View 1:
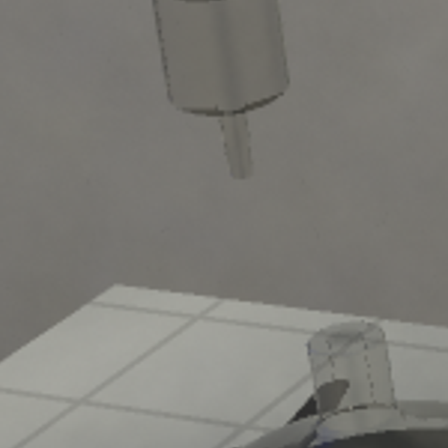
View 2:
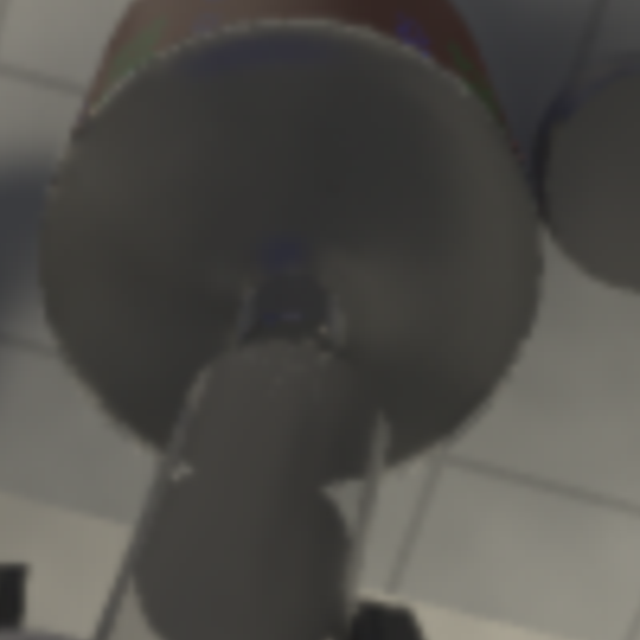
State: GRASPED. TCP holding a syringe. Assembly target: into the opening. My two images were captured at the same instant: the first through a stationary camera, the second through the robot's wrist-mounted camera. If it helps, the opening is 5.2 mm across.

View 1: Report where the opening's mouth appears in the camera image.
(345, 337)
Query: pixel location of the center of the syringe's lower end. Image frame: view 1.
(241, 173)
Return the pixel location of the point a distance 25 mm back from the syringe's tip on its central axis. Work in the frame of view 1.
(218, 20)
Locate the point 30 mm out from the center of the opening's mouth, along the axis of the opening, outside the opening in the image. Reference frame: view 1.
(315, 148)
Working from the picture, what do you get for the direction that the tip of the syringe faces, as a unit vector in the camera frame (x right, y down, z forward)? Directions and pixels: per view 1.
[0.02, 0.86, 0.50]
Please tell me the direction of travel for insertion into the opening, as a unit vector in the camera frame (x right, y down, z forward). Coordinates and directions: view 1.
[0.08, 0.92, 0.37]
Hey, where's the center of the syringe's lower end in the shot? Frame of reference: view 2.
(307, 353)
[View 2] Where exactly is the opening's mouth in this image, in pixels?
(289, 366)
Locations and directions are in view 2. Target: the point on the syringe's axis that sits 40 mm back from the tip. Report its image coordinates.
(233, 607)
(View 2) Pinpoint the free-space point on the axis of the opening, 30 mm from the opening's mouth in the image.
(287, 498)
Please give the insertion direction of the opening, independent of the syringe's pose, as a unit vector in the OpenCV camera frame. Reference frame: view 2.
[0.04, -0.38, 0.93]
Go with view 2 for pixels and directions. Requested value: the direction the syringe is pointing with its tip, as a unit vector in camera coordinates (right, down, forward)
[0.17, -0.44, 0.88]
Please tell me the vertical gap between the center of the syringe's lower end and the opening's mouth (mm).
25.6 mm
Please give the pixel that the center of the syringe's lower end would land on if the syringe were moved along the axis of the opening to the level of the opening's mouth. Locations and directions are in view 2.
(306, 255)
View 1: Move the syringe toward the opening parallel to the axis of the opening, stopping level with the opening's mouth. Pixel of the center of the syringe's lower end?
(268, 333)
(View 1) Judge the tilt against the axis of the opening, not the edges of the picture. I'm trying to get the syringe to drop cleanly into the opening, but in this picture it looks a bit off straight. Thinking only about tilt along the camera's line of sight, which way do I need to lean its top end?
Away from the camera
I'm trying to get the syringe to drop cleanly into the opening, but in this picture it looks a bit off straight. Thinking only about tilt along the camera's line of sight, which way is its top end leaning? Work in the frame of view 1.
Toward the camera
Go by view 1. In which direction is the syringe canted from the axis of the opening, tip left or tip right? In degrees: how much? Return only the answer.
left, 1°
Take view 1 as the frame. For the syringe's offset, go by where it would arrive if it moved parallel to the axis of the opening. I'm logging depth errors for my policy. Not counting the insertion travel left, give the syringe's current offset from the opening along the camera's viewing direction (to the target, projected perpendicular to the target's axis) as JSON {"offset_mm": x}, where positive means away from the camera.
{"offset_mm": 6.1}
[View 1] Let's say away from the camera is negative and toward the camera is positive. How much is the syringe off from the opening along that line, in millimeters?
-6.1 mm
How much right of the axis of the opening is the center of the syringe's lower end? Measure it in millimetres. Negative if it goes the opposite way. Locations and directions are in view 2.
1.7
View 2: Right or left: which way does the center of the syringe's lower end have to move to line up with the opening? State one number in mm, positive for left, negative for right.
1.7
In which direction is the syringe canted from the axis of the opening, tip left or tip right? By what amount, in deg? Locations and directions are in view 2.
right, 8°
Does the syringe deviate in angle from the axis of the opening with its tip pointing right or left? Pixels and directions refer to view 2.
right
